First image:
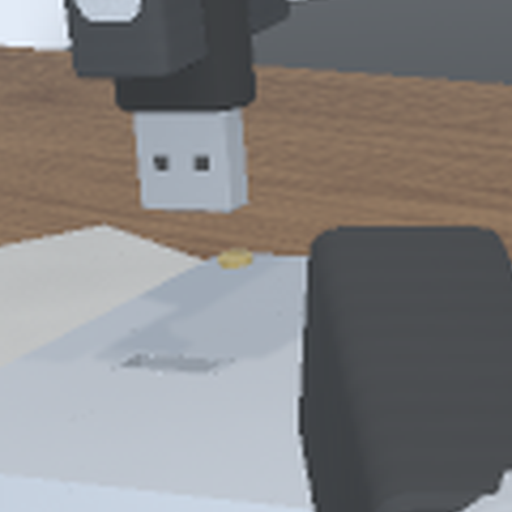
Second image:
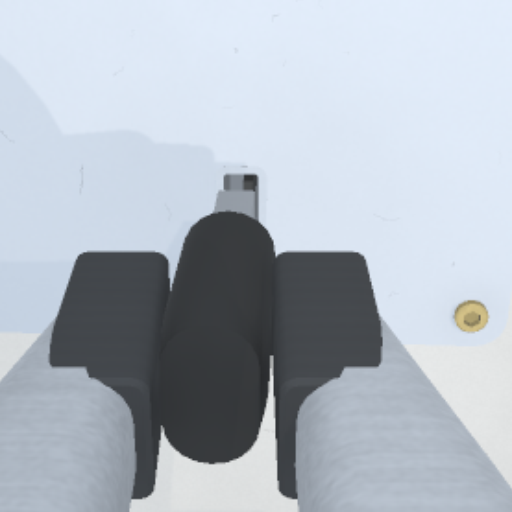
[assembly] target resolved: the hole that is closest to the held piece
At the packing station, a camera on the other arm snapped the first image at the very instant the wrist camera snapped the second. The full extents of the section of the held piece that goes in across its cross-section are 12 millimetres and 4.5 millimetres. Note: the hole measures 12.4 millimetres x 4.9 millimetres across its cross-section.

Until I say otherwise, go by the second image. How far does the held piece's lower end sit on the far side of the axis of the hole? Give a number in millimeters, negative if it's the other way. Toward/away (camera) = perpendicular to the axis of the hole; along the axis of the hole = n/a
-5.9
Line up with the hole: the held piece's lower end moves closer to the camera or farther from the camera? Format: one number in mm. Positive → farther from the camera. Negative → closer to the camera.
5.9
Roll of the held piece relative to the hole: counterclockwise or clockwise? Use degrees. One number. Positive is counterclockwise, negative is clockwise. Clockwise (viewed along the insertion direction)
0
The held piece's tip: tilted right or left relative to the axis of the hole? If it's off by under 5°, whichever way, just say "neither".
neither
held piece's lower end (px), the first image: (195, 206)
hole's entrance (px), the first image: (171, 363)
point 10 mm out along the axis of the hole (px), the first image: (163, 283)
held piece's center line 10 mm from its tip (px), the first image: (187, 122)
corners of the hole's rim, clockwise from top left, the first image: (117, 365), (138, 354), (225, 360), (206, 372)
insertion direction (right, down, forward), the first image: [0.11, 0.96, 0.26]
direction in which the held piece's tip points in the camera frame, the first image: [0.10, 0.96, 0.26]
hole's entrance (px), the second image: (241, 214)
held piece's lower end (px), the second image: (236, 235)
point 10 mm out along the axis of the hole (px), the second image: (236, 244)
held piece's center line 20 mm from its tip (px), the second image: (224, 312)
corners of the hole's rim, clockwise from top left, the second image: (223, 173), (258, 174), (258, 253), (224, 252)
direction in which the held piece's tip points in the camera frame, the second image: [0.06, -0.46, 0.88]
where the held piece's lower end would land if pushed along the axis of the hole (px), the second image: (246, 176)
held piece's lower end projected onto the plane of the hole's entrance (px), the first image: (210, 368)
